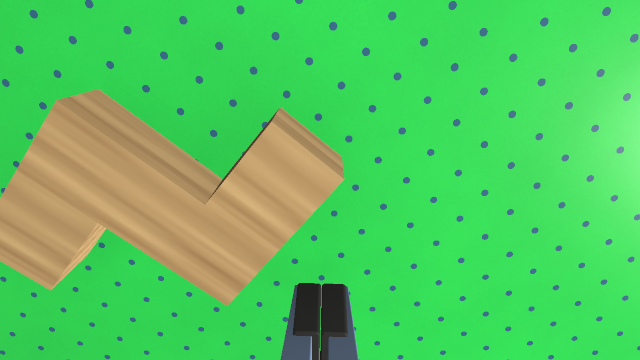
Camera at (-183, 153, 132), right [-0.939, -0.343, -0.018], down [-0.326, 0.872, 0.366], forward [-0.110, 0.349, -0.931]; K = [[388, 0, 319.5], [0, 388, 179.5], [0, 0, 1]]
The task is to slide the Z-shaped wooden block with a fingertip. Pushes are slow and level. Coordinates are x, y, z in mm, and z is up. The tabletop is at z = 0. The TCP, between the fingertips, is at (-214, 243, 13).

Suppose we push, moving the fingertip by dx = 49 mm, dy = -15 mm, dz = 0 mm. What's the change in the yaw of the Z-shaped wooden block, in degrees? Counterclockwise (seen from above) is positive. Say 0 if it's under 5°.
0

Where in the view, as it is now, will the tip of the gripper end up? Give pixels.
(202, 227)

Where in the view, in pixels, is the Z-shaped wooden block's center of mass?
(164, 199)

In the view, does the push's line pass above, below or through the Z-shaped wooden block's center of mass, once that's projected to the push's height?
Through it

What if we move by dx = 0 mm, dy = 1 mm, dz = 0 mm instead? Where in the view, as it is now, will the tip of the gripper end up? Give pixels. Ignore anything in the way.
(319, 303)

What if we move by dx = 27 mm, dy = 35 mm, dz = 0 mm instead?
(227, 347)
